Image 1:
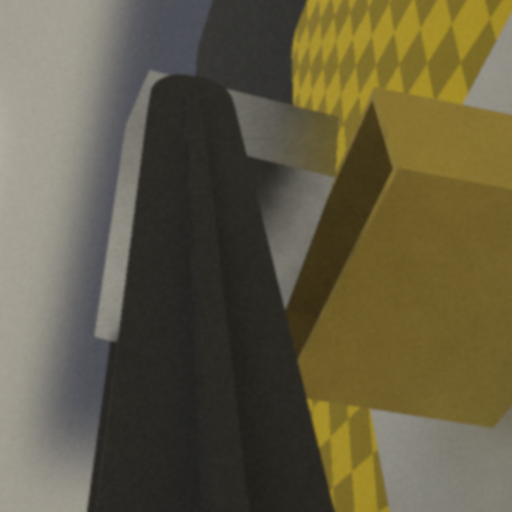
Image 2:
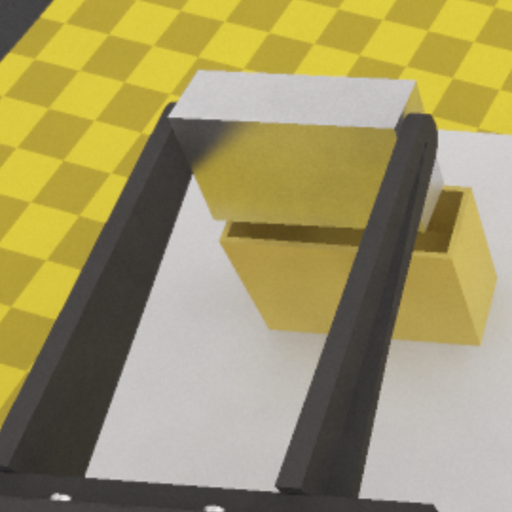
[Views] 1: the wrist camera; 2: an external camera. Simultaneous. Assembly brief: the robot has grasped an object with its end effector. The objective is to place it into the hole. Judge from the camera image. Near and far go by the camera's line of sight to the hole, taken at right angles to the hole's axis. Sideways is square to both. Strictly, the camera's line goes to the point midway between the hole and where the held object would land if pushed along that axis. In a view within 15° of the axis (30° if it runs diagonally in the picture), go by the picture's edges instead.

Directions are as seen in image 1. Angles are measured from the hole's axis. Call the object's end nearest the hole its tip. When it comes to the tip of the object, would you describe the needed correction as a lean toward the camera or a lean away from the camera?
Away

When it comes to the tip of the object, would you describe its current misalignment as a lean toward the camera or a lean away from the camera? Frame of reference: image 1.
Toward

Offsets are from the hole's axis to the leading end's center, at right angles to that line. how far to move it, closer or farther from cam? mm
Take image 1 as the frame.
closer, 2.4 mm

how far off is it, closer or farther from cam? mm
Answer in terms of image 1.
farther, 2.4 mm

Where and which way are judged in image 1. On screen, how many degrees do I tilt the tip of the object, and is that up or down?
4°, up
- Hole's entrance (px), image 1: [326, 250]
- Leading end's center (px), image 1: [296, 257]
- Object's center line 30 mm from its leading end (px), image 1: [154, 221]
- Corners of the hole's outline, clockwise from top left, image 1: [372, 99], [393, 169], [285, 383], [278, 308]
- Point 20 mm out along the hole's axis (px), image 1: [230, 233]
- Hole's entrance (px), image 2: [347, 213]
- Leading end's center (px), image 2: [330, 201]
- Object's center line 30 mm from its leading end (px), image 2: [301, 120]
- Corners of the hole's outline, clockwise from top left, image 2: [250, 175], [464, 191], [447, 253], [226, 236]
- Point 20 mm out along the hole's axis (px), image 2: [328, 170]
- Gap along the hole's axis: 5.2 mm
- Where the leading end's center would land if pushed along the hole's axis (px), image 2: [335, 212]
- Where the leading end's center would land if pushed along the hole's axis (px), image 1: [320, 261]

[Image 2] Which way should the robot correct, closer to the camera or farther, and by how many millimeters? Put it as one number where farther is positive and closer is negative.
-1.9 mm

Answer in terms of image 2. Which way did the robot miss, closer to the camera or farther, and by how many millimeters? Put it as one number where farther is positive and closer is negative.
+1.9 mm
